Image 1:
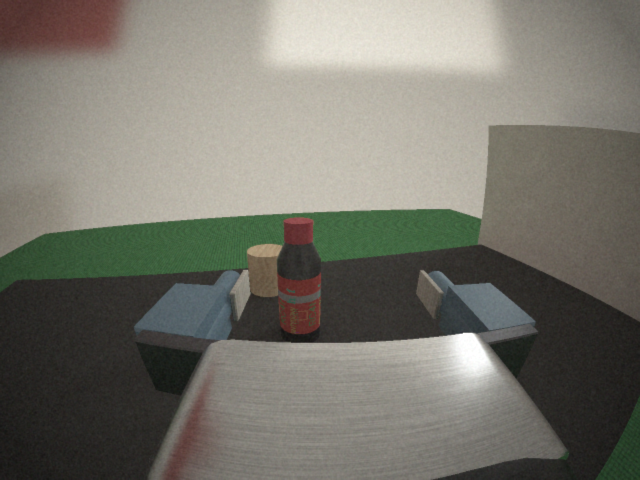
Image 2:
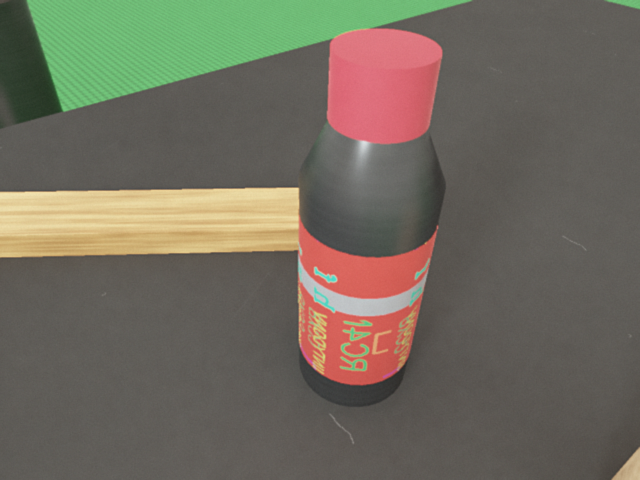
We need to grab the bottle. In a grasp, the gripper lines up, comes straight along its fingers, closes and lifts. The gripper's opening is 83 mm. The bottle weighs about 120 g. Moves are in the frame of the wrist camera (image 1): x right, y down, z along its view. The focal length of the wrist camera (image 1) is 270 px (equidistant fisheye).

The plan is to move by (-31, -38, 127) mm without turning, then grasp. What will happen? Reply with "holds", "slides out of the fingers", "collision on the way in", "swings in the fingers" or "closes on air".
holds

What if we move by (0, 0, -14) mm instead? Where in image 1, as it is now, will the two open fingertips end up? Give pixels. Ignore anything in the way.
(241, 286) and (428, 286)

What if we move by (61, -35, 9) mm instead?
(372, 212) and (502, 217)

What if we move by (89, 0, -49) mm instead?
(483, 300) and (601, 282)

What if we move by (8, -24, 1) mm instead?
(264, 233) and (431, 235)

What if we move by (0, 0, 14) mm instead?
(256, 277) and (408, 278)

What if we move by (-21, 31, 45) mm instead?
(237, 316) and (361, 318)

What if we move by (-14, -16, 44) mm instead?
(245, 246) and (373, 247)

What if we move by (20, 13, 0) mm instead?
(291, 309) and (451, 304)
